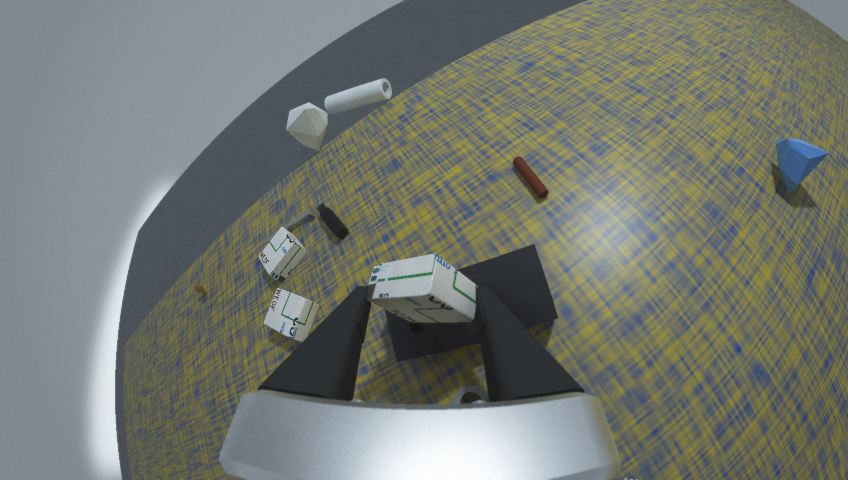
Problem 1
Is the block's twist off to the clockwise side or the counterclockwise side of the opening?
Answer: clockwise
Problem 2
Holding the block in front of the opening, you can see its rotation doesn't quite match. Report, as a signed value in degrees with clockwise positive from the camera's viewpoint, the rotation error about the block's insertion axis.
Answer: +17 degrees
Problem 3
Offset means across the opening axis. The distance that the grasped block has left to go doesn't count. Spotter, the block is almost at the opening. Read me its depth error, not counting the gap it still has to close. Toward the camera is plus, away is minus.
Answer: +6.7 mm
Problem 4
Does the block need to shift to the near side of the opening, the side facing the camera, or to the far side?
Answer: far
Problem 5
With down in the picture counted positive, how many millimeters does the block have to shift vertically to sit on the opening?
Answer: 1.9 mm
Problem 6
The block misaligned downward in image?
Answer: No
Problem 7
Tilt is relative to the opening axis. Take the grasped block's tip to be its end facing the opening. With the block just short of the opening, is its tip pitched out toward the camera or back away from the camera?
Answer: Out toward the camera
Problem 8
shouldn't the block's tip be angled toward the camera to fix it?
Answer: no
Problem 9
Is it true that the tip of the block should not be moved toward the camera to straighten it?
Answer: Yes
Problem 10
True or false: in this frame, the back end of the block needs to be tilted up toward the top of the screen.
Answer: False
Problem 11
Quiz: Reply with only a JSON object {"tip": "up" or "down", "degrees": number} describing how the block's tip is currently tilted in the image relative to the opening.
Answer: {"tip": "down", "degrees": 17}
